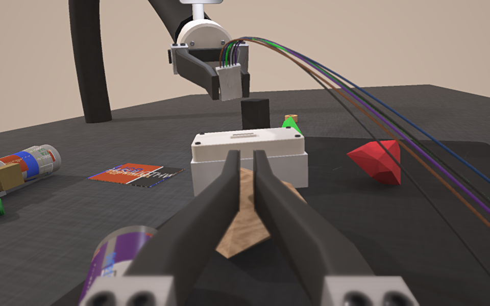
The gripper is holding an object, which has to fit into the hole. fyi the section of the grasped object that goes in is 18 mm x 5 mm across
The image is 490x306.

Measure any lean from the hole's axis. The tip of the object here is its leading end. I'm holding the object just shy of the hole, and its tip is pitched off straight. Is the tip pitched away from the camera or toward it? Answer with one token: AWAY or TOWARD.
AWAY

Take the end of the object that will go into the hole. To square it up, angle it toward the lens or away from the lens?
Toward the lens

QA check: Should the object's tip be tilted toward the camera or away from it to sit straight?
The tip should be tilted 23° toward the camera.

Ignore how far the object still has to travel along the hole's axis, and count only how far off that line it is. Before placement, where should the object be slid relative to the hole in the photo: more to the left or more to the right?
It should be slid more to the right.

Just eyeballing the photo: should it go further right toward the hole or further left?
It should go further right.

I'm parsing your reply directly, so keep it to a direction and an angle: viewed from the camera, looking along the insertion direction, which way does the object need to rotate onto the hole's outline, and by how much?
clockwise 13°

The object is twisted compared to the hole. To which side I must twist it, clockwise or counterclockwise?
Clockwise

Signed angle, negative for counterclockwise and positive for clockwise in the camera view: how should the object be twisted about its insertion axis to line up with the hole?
13°
